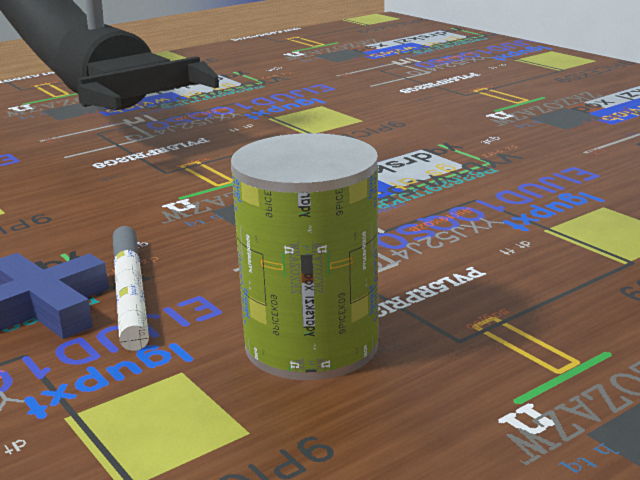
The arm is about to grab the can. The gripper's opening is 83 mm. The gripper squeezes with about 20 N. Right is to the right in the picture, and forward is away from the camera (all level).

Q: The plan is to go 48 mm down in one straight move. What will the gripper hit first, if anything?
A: The table
